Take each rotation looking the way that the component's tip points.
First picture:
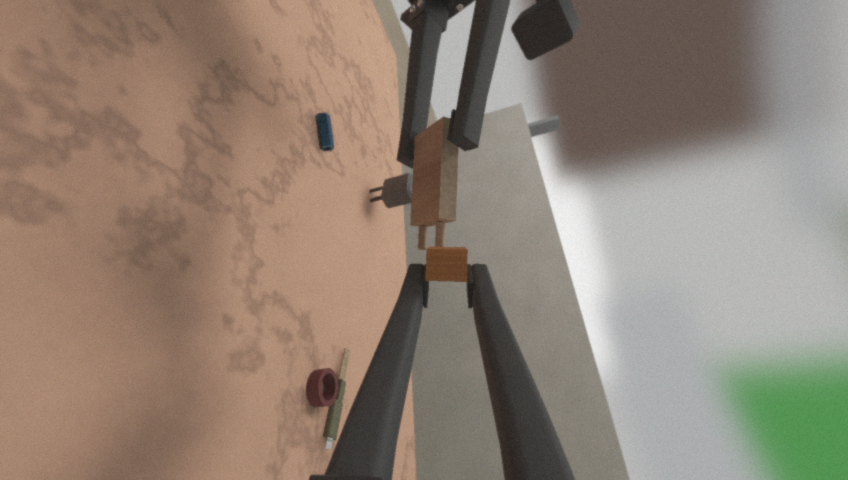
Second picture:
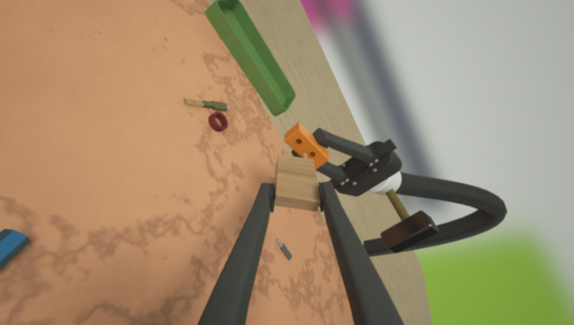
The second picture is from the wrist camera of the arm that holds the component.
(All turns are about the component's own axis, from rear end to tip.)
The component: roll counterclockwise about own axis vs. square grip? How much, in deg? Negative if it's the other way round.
-13

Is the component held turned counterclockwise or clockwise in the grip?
Clockwise
